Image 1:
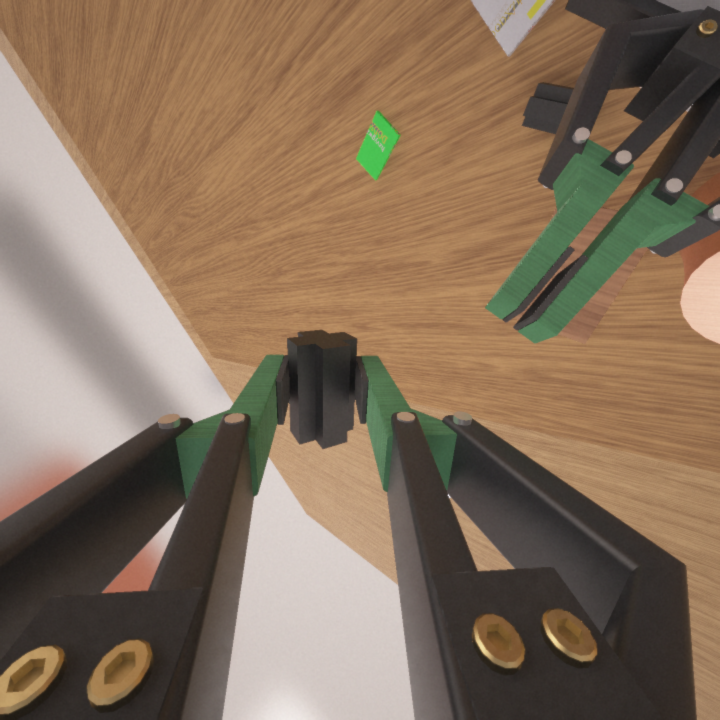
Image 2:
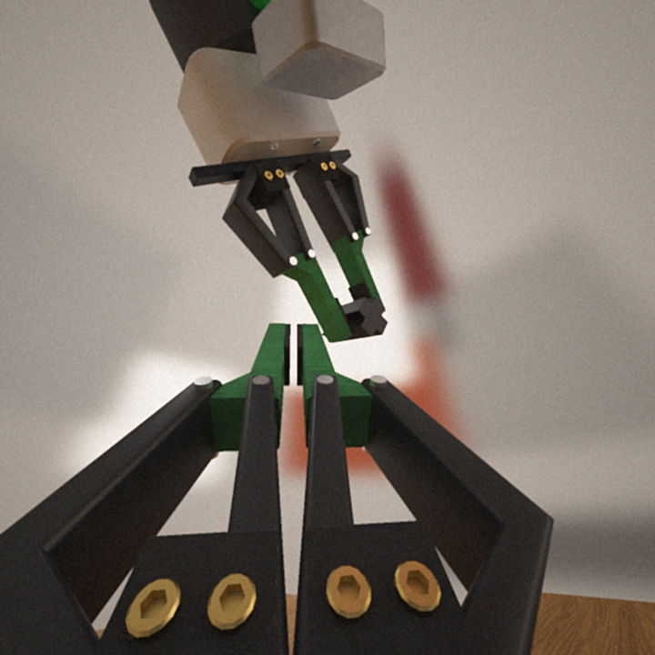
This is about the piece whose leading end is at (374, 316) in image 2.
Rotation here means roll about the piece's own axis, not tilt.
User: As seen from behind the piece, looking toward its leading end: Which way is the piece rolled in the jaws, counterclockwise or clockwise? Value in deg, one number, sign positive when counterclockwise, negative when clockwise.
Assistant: -25
